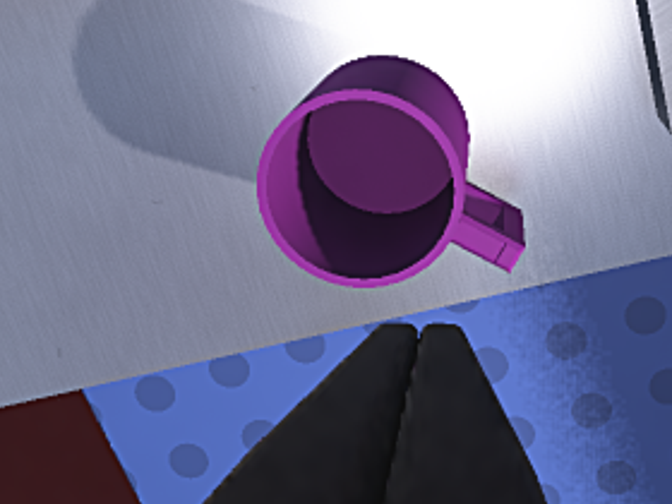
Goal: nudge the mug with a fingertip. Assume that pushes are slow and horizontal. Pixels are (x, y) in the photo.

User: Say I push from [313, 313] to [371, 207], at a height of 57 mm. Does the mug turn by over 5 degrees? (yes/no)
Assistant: no
